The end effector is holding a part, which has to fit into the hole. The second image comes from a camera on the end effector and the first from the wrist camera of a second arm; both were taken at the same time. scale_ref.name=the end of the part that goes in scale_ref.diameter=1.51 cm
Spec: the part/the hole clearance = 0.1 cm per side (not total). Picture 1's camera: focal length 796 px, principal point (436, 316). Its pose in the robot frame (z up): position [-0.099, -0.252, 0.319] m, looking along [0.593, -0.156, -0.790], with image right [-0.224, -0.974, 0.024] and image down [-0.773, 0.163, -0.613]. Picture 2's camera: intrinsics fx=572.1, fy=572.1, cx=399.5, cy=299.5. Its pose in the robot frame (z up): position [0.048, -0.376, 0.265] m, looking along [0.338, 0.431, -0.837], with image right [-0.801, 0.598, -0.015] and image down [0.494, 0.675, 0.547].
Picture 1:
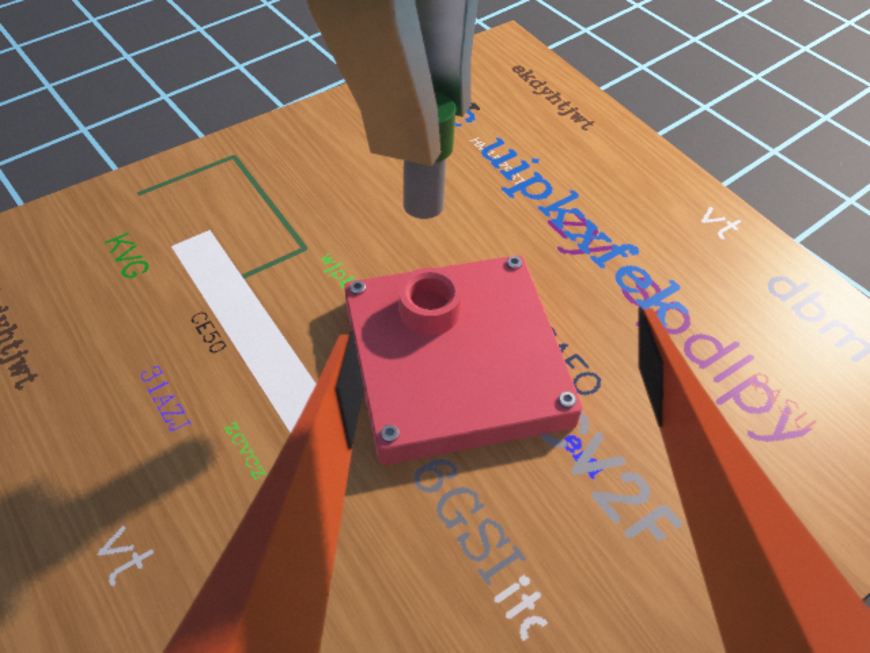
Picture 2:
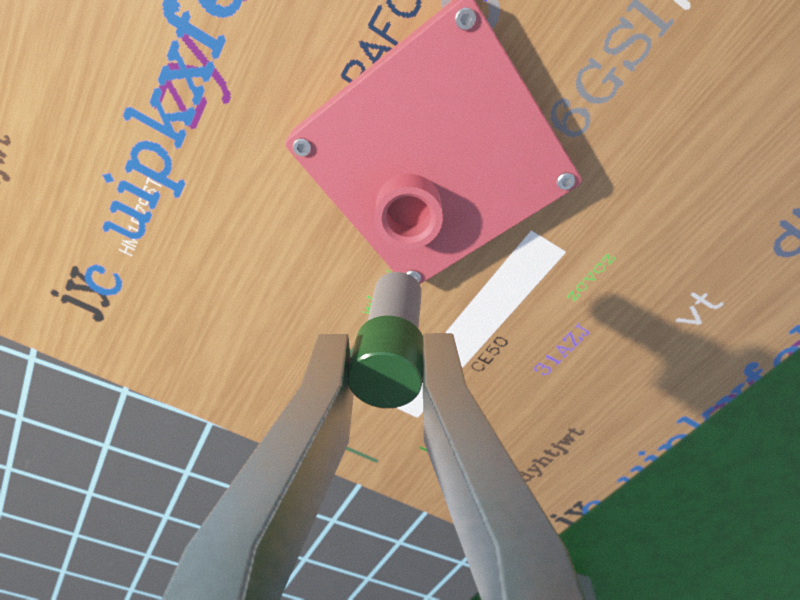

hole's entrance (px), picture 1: (430, 291)
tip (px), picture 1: (423, 205)
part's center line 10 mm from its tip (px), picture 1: (424, 184)
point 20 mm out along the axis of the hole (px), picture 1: (431, 258)
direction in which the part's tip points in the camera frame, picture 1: [-0.04, 0.66, 0.75]
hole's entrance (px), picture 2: (408, 218)
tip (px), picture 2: (398, 291)
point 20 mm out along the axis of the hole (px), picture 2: (408, 243)
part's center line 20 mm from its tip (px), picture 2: (392, 329)
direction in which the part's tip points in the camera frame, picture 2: [0.08, -0.56, 0.82]
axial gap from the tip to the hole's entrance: 43.7 mm
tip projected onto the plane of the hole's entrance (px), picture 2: (400, 230)
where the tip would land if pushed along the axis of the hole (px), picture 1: (422, 281)

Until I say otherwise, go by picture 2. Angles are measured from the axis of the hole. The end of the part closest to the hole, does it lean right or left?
It leans right.

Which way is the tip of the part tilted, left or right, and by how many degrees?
Right, 4 degrees

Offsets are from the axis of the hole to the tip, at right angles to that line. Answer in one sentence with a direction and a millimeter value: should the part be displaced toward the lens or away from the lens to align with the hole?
It should be displaced 5.0 mm toward the lens.

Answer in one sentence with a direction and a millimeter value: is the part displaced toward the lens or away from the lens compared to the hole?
It is displaced 5.0 mm away from the lens.

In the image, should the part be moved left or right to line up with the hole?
Right

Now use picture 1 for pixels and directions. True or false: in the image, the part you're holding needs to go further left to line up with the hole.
False
